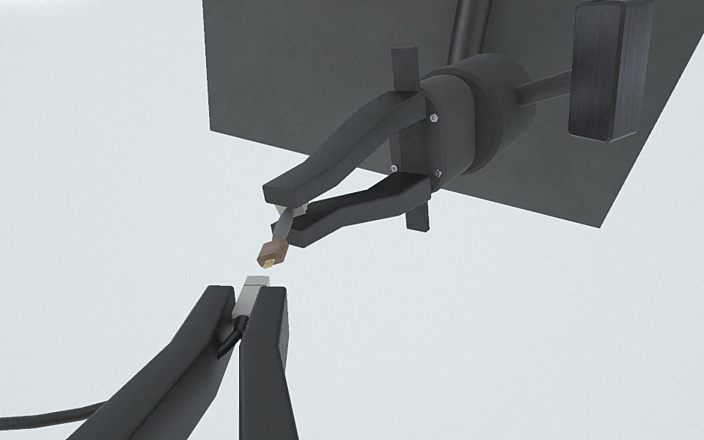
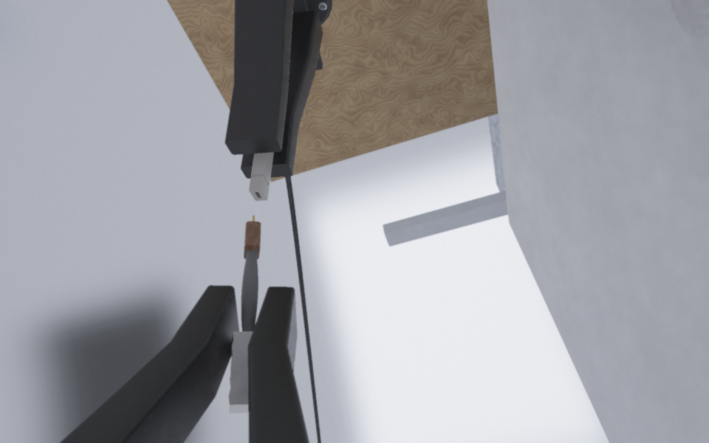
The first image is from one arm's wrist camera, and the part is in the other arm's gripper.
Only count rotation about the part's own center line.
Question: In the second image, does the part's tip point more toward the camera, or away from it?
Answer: Away
